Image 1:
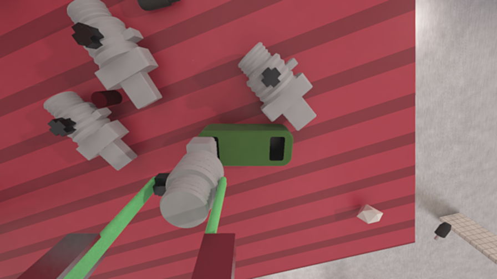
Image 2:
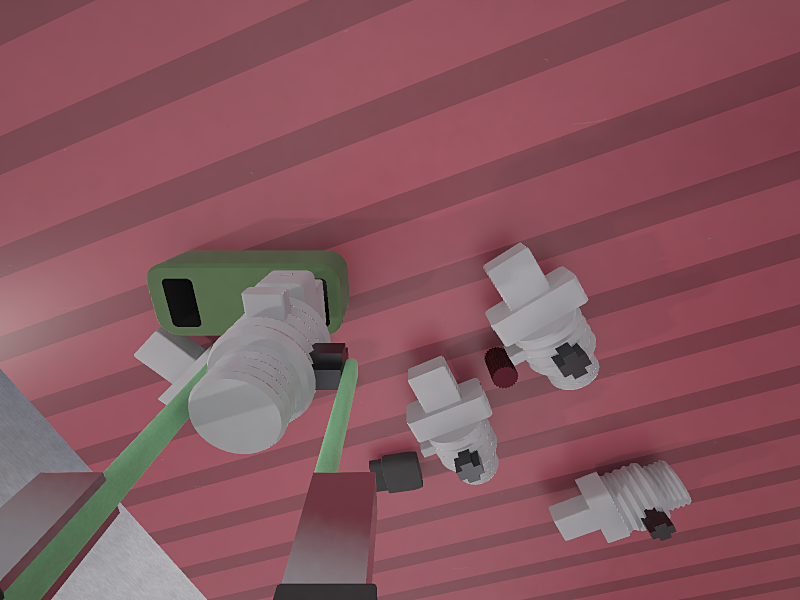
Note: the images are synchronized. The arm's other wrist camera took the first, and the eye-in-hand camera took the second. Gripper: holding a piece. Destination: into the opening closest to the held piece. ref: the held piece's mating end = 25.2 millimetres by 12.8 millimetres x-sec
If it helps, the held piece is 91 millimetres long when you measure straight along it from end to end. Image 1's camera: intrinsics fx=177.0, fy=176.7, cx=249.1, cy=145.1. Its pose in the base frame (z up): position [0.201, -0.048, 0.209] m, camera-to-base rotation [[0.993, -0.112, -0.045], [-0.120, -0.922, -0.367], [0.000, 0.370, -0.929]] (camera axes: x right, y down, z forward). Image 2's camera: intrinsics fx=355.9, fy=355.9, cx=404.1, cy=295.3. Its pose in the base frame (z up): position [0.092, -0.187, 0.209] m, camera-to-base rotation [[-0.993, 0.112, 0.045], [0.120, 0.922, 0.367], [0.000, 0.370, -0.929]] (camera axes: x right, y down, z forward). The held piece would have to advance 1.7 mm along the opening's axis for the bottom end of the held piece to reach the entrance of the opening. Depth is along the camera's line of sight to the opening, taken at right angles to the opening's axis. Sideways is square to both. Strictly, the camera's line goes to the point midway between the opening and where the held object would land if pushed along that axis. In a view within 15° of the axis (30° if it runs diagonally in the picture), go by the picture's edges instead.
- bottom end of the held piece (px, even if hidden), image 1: (211, 151)
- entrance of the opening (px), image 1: (211, 149)
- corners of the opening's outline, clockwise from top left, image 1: (202, 136), (218, 136), (219, 160), (205, 160)
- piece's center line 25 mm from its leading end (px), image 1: (206, 161)
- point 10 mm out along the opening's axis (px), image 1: (209, 152)
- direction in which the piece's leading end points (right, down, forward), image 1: [-0.02, -0.37, 0.93]
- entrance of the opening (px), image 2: (313, 303)
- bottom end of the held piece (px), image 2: (312, 300)
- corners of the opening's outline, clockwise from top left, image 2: (295, 278), (326, 278), (330, 327), (301, 327)
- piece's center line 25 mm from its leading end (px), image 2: (299, 321)
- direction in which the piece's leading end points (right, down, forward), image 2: [0.02, -0.37, 0.93]
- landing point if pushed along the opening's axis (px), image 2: (313, 299)
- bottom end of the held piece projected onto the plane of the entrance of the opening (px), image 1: (211, 150)

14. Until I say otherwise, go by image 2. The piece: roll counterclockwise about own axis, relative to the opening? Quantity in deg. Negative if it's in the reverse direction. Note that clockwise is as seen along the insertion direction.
0.0

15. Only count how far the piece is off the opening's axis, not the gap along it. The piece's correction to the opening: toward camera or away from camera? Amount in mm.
Away from camera, 2 mm.

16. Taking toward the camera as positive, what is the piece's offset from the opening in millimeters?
2 mm

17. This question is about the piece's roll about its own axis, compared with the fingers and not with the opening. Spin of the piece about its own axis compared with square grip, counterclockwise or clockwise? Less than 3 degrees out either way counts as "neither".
neither

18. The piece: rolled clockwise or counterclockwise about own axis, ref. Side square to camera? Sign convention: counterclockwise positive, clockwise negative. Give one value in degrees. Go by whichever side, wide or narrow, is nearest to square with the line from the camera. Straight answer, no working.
35.2

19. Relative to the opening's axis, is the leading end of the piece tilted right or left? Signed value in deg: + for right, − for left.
0.7

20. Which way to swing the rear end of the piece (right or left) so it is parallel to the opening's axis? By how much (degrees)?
0.7 degrees right

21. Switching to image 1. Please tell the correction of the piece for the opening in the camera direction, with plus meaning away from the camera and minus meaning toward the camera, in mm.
-2 mm

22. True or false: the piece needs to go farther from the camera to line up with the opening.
False
